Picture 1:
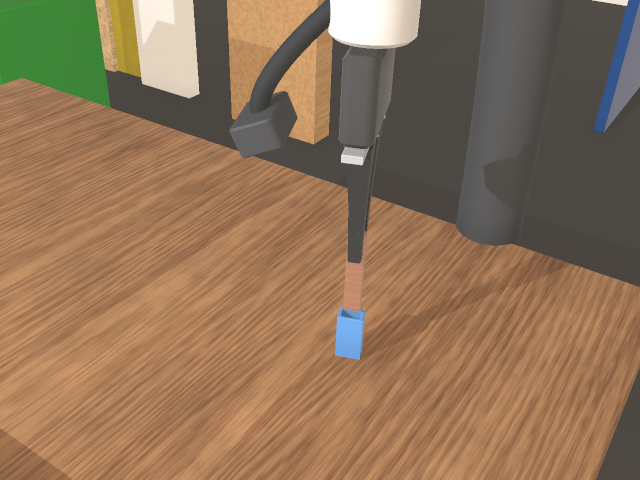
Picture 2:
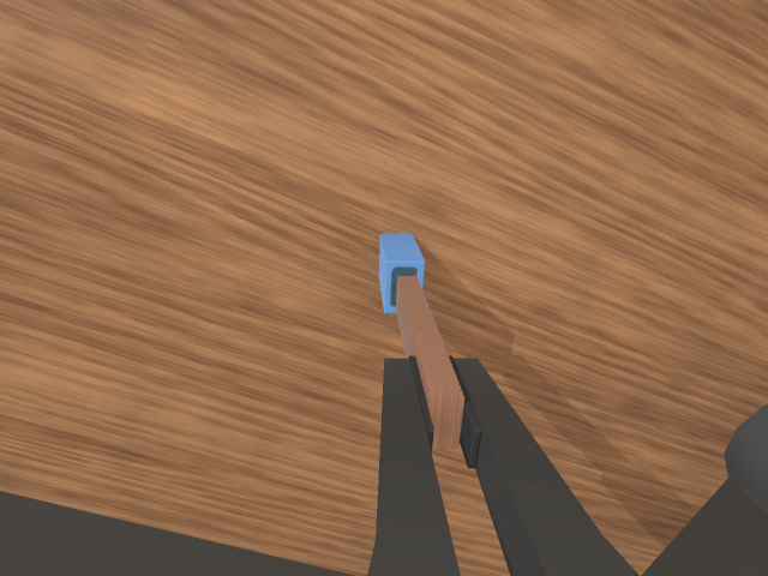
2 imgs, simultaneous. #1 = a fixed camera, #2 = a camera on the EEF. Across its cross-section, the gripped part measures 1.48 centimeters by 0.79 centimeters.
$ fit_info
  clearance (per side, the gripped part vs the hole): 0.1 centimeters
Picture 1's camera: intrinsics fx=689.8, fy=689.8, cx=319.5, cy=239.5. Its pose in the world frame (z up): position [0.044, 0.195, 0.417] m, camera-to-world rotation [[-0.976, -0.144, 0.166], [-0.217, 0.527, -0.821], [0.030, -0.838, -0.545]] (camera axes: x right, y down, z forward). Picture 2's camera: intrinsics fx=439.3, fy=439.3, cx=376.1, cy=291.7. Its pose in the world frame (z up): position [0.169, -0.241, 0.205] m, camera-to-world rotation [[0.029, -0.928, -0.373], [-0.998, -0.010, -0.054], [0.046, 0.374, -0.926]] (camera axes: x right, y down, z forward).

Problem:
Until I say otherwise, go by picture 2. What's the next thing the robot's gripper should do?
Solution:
It's lined up and straight, so slide it straight in.
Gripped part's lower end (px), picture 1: (352, 307)
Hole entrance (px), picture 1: (351, 313)
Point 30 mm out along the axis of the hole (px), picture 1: (353, 285)
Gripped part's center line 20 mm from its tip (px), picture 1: (353, 288)
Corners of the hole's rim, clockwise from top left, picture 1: (342, 308), (362, 311), (360, 319), (340, 315)
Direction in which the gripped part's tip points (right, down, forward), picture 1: [-0.03, 0.84, 0.54]
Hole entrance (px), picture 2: (404, 288)
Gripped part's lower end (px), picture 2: (406, 294)
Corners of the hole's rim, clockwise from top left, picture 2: (392, 267), (418, 268), (415, 307), (390, 307)
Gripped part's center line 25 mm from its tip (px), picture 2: (415, 323)
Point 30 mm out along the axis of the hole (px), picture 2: (413, 321)
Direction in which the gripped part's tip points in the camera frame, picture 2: [-0.05, -0.38, 0.92]
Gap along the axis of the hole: 6 mm
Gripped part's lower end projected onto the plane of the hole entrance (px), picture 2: (404, 288)
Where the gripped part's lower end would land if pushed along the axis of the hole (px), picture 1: (351, 313)
